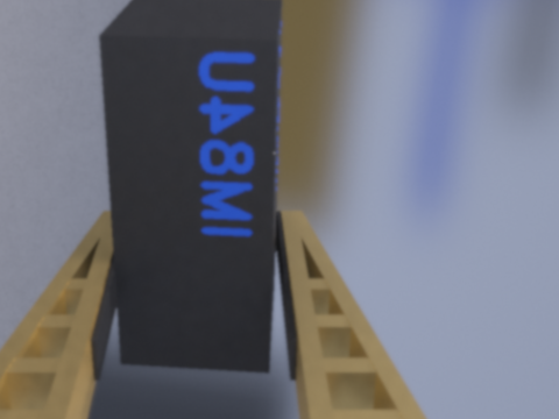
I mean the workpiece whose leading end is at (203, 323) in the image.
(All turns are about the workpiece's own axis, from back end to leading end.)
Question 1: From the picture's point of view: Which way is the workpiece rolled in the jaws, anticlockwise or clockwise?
clockwise

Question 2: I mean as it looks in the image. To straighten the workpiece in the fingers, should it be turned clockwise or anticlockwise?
anticlockwise

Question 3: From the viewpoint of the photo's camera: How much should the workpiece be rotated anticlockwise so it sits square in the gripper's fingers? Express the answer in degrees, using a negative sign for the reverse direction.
5
